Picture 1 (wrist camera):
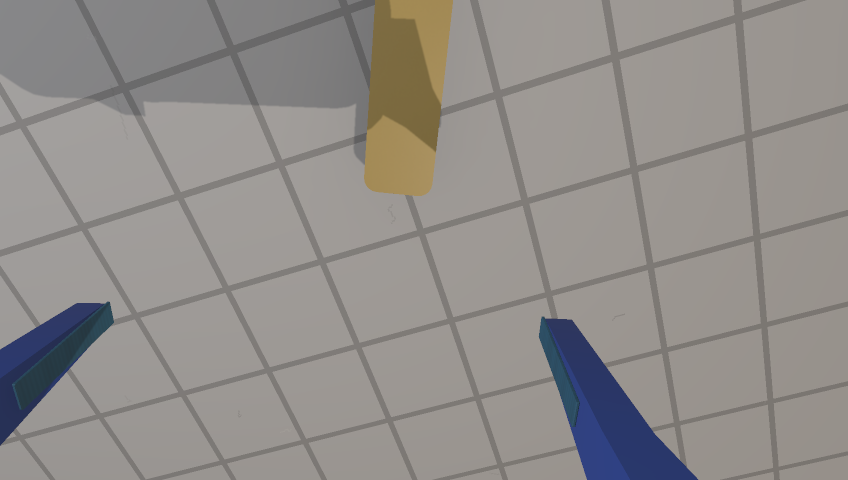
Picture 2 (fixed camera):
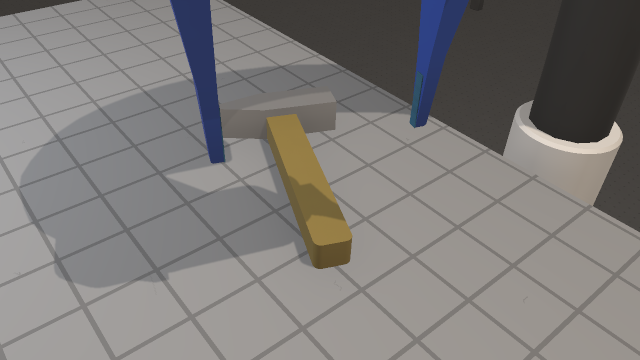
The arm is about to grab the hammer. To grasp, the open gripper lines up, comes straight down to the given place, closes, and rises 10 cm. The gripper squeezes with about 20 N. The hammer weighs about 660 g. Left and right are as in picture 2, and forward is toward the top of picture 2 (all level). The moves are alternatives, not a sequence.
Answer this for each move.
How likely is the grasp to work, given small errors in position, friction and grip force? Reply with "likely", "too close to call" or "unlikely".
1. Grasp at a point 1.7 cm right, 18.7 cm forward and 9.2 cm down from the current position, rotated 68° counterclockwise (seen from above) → unlikely
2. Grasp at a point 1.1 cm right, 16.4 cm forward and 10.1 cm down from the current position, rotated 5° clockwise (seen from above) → unlikely
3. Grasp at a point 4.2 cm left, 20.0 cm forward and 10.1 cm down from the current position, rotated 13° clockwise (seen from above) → unlikely
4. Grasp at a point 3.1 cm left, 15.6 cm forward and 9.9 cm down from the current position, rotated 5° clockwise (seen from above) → likely
